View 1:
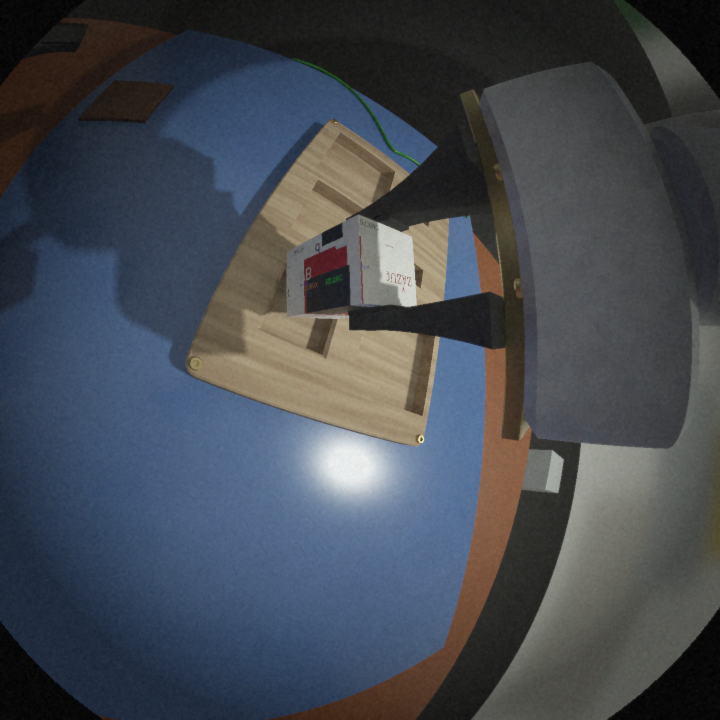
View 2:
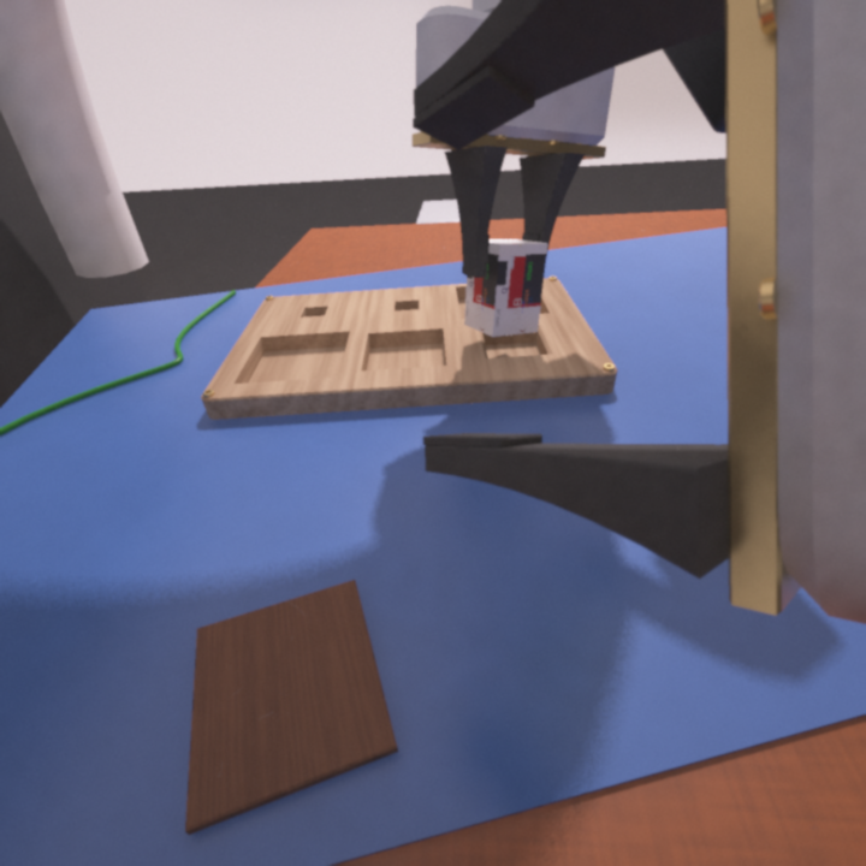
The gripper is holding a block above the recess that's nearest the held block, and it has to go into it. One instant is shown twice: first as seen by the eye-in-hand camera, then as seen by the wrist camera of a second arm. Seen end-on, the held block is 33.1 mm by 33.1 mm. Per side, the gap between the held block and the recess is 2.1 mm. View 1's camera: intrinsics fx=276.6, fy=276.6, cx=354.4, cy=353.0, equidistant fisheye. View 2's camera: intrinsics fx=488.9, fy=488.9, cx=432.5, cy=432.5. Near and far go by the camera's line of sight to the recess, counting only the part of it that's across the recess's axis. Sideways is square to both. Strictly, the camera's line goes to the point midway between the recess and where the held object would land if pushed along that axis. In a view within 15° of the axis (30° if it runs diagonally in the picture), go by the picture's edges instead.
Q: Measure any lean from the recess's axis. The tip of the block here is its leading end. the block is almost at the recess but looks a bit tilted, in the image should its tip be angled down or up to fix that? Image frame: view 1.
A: its tip should be angled down.

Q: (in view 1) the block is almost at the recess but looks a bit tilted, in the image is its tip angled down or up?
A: its tip is angled up.

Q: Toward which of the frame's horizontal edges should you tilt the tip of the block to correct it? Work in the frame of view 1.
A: Toward the bottom edge

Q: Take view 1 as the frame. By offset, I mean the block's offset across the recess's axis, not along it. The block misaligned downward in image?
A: No

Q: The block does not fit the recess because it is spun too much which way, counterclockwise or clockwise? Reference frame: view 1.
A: counterclockwise

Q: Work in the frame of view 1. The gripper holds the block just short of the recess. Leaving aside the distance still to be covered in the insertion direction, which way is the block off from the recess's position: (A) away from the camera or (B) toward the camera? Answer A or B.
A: A

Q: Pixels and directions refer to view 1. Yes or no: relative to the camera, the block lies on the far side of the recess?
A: Yes
